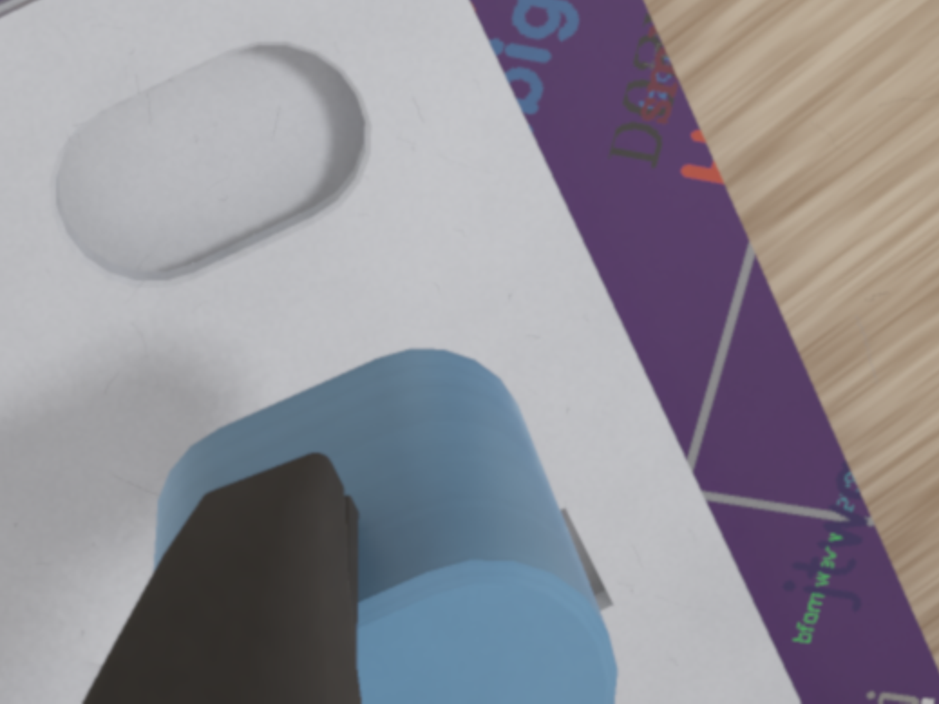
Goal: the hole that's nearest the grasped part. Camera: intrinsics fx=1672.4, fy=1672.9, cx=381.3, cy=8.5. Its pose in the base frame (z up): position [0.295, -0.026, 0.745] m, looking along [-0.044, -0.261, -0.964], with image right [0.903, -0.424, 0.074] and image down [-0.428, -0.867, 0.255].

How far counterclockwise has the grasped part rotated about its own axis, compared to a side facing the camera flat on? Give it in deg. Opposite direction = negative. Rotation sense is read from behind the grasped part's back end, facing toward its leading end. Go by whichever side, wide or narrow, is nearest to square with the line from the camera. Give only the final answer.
16
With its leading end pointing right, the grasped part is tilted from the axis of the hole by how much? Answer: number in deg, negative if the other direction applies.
-1
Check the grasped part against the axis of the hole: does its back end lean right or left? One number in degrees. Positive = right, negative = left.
1
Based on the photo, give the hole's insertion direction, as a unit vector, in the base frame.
[0.00, 0.00, -1.00]
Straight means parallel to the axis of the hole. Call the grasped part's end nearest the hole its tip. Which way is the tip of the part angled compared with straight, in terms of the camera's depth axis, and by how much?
Away from the camera, 2°
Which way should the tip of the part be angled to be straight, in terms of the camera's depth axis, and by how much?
Toward the camera, 2°
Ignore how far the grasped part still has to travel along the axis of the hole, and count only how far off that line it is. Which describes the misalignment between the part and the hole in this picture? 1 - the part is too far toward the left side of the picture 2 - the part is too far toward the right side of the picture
2
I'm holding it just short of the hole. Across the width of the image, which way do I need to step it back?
To the left.
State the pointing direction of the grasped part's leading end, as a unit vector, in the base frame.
[-0.04, -0.03, -1.00]
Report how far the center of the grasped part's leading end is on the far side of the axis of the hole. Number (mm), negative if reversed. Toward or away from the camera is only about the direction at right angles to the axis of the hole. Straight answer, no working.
15
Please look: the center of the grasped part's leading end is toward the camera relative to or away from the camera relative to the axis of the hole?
away
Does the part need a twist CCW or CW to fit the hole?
It needs a 2° twist CCW.
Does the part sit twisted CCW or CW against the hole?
It sits twisted 2° CW.
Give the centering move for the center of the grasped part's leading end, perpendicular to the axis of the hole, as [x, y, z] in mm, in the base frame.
[-5.9, 19.8, 0.0]
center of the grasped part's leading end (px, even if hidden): [341, 478]
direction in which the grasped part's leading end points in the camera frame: [-0.10, -0.21, 0.97]
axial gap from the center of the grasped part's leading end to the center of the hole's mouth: 49 mm
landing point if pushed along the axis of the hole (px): [322, 277]
